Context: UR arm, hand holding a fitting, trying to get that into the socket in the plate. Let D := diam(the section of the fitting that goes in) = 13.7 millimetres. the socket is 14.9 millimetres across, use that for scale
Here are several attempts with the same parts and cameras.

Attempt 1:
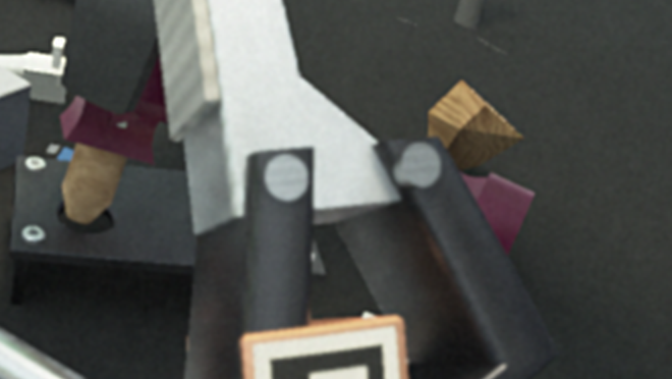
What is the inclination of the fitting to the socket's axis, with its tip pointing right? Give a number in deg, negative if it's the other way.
-9

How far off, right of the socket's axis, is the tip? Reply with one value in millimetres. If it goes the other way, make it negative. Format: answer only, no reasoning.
-1.9

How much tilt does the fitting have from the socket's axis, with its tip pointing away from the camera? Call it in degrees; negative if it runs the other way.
-16

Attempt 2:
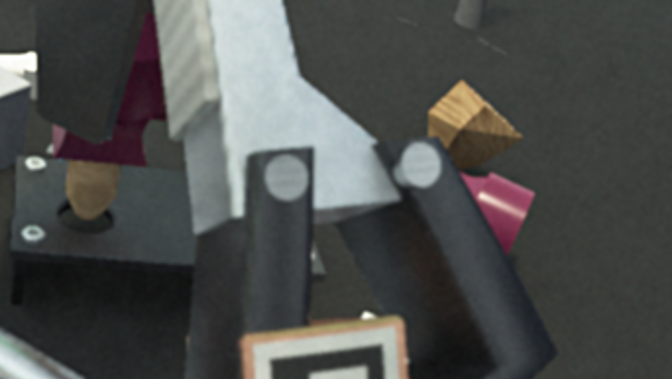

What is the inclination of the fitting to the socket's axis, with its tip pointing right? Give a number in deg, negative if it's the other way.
0

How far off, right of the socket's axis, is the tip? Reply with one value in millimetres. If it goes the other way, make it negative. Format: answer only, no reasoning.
0.0

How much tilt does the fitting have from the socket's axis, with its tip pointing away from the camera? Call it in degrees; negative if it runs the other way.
0

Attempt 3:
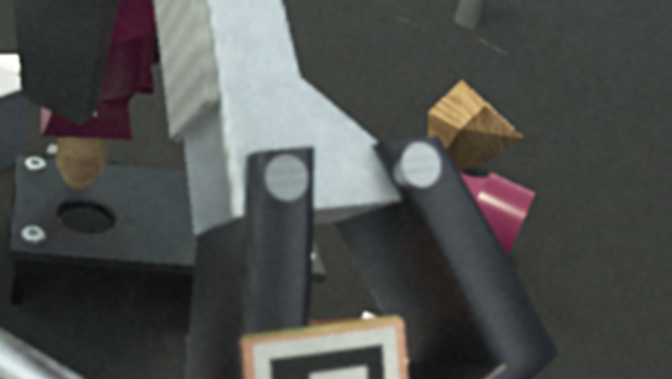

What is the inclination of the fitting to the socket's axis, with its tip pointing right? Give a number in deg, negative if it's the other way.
2

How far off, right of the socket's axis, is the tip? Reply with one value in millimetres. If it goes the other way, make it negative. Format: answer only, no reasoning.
-3.5

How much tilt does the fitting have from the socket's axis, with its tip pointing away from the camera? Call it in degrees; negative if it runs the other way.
5

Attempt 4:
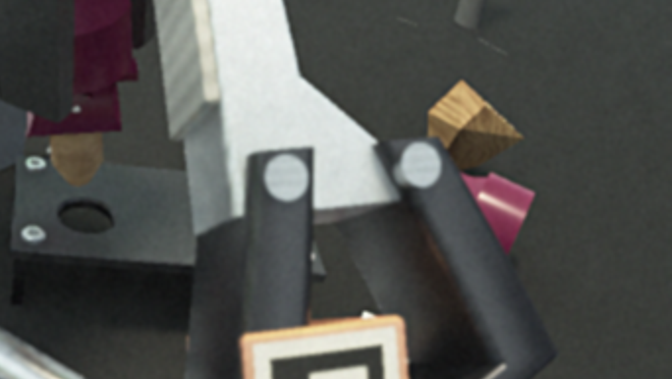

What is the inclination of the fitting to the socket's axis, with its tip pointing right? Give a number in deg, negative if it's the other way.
10

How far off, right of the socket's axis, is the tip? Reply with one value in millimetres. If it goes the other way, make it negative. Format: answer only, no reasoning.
-3.6

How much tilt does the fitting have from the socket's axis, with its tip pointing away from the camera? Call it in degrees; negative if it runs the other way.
7

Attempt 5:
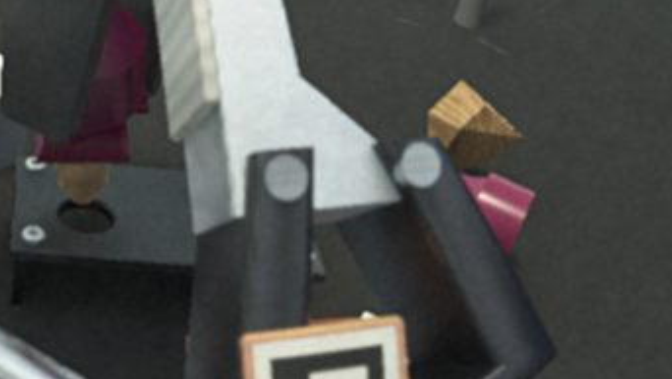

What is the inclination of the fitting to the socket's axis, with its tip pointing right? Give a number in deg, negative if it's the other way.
7

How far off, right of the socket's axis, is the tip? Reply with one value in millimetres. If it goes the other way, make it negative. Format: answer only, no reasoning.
-1.9

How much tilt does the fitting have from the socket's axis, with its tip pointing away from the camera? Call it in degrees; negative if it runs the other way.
13

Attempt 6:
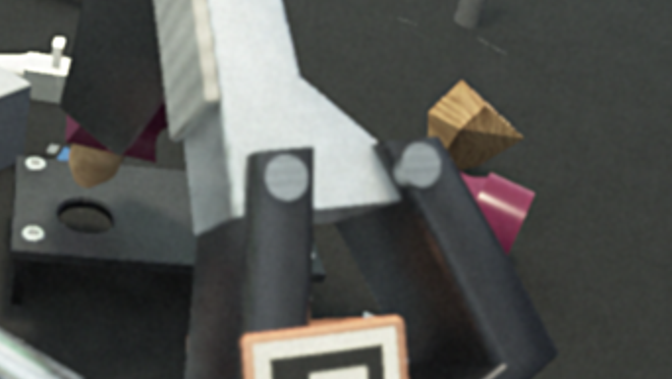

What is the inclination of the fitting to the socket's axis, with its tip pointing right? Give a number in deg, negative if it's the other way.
-11

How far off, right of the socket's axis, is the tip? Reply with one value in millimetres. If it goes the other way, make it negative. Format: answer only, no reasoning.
-2.0

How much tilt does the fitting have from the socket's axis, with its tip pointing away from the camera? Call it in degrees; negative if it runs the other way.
15

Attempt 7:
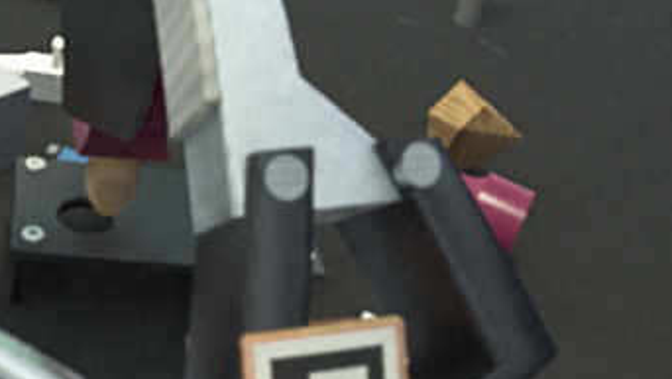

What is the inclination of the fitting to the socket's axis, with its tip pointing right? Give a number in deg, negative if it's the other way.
0

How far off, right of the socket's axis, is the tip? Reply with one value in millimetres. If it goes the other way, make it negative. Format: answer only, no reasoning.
5.1

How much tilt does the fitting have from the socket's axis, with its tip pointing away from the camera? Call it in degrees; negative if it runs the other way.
0

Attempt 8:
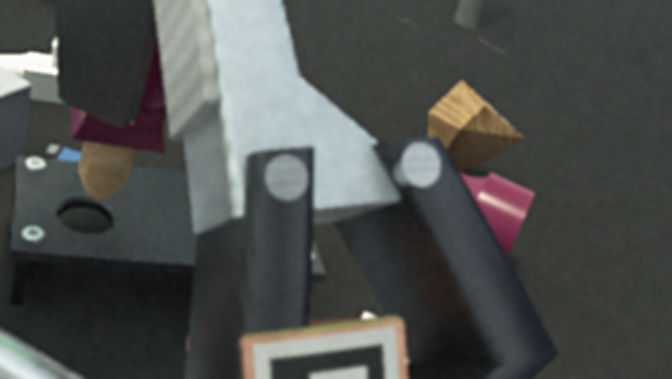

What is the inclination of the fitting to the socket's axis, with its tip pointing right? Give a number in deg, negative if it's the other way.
-5

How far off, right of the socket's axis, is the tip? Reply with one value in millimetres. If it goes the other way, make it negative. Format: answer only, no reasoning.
2.0

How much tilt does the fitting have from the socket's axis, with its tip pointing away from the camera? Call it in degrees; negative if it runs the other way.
3
